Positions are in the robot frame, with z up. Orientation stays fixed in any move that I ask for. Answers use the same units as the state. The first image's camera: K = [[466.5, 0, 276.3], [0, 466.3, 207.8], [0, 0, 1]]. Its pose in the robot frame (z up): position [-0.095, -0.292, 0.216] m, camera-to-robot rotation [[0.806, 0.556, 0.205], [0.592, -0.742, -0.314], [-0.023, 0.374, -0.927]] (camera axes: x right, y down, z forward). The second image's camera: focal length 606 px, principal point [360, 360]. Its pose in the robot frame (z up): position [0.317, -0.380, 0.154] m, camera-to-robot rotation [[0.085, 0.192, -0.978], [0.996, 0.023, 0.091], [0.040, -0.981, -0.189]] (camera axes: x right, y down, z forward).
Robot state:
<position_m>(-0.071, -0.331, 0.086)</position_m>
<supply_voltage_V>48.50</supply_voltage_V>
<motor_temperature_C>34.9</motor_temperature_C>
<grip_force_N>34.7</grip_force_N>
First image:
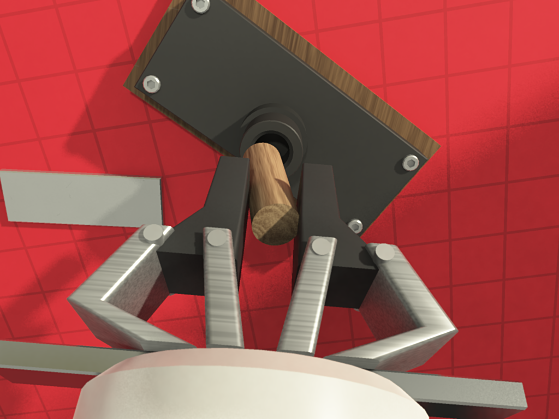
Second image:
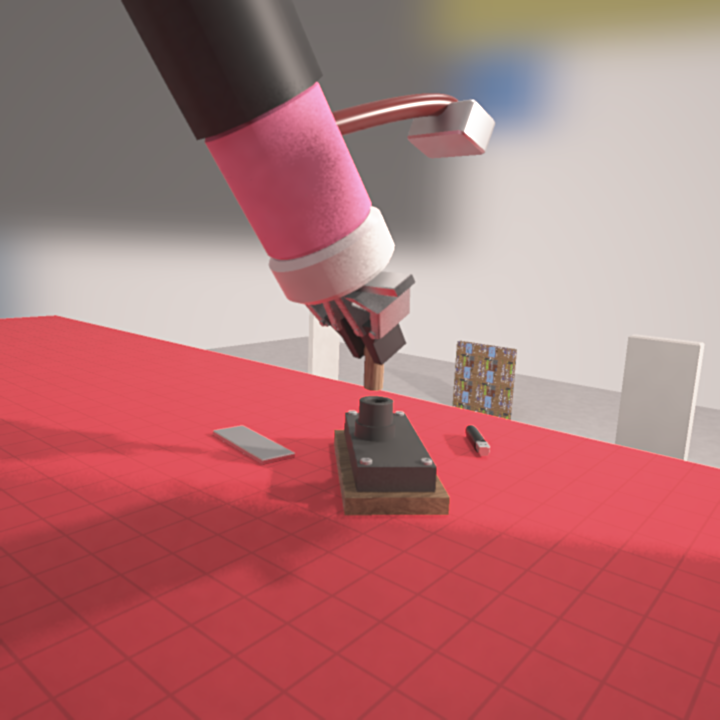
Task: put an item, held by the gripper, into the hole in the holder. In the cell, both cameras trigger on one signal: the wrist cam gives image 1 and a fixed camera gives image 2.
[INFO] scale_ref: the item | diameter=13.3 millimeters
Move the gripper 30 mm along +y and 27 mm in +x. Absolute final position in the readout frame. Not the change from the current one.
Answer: (-0.044, -0.301, 0.086)
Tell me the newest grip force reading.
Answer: 34.7 N
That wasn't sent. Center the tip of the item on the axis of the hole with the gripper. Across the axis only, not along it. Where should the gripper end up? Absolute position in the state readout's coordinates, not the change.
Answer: (-0.069, -0.329, 0.086)
